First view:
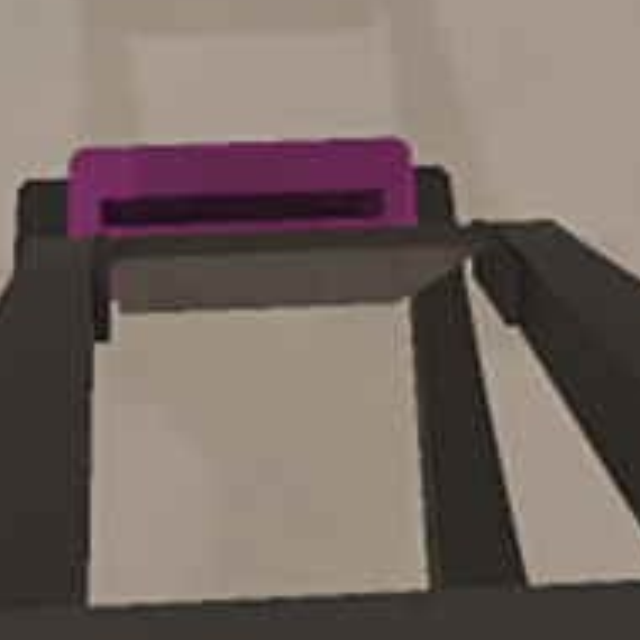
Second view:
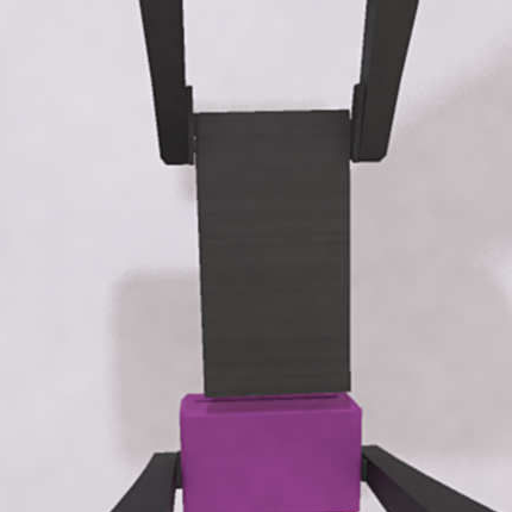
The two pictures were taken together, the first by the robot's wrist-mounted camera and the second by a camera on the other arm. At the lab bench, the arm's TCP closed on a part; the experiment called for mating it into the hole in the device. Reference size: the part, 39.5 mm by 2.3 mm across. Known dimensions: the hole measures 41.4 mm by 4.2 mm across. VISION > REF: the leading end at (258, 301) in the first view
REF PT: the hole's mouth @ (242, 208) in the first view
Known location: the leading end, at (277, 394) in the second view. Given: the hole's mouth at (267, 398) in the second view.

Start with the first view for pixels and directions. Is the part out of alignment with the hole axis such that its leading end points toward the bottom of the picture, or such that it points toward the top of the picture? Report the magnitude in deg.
3° down
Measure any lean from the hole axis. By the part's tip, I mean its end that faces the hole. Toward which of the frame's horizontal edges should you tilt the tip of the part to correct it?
Toward the top edge
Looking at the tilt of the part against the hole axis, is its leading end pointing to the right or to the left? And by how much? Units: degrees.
1° right
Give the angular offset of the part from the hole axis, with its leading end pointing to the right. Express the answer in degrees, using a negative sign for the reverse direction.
1
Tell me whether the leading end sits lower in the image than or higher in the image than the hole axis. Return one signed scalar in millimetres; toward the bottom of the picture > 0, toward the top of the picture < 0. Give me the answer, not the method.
14
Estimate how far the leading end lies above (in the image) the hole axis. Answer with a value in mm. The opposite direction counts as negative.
-14
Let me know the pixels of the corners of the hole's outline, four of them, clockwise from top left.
(101, 198), (381, 188), (383, 217), (101, 227)
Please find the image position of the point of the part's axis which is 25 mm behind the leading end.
(269, 284)
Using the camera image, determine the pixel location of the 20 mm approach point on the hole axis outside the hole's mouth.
(251, 196)
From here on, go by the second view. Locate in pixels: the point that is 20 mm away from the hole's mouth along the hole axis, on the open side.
(266, 330)
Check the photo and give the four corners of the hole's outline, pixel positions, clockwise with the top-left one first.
(196, 398), (335, 394), (338, 397), (196, 402)
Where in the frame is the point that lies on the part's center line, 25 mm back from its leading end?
(275, 301)
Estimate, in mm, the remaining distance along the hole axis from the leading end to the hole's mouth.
5 mm
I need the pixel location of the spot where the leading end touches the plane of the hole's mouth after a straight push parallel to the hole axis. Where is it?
(277, 410)
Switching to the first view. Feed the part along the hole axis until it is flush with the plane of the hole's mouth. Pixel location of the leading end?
(256, 302)
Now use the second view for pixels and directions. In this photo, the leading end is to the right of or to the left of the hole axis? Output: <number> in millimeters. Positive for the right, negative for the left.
3
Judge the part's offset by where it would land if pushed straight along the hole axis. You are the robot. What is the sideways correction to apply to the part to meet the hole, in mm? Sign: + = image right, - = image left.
-3 mm
